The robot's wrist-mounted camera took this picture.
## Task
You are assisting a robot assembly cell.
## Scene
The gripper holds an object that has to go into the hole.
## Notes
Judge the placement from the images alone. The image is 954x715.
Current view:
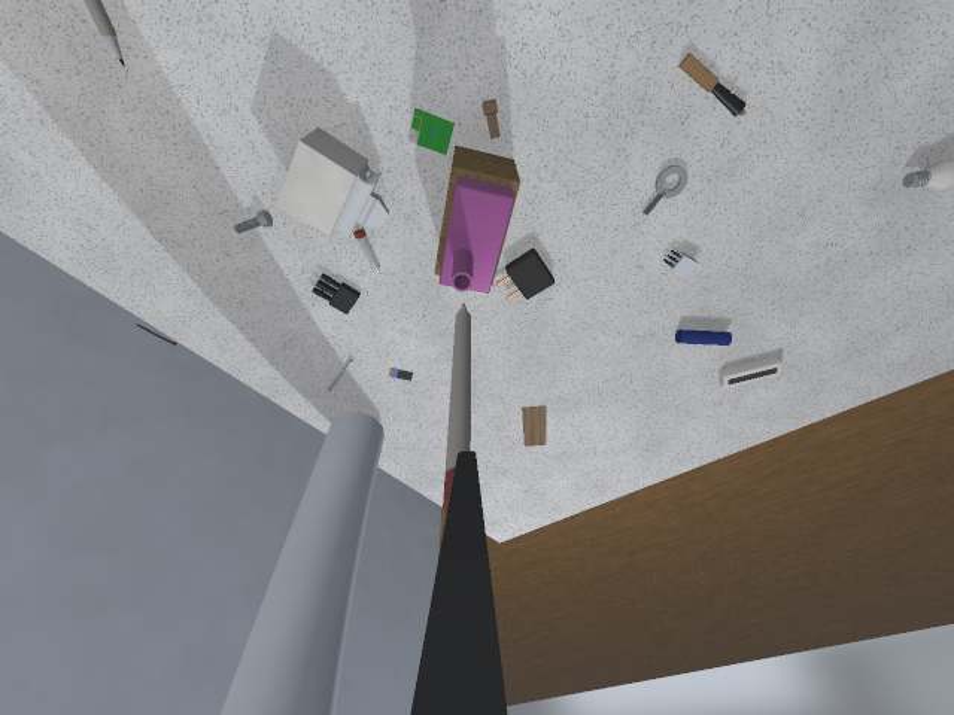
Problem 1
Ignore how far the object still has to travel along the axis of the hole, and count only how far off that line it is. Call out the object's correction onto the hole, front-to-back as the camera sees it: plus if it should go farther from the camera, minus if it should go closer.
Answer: +1.8 mm
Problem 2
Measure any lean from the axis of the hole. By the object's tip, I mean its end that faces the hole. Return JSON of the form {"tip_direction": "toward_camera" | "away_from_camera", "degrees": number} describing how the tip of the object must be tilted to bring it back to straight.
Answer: {"tip_direction": "toward_camera", "degrees": 4}
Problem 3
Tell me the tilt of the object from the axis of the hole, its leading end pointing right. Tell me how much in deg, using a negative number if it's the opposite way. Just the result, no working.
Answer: 0
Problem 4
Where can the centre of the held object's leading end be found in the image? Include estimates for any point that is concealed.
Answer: [463, 303]
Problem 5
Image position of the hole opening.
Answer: [462, 282]
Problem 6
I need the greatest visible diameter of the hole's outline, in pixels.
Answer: 17 px
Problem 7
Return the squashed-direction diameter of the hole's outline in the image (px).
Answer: 15 px
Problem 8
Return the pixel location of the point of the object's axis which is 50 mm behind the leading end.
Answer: [462, 348]
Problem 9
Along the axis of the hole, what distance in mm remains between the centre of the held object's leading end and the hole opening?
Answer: 30.0 mm
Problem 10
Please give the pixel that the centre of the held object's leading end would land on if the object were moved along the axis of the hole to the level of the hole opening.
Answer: [464, 279]
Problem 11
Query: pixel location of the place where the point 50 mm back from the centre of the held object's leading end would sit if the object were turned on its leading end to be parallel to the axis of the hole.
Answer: [461, 353]
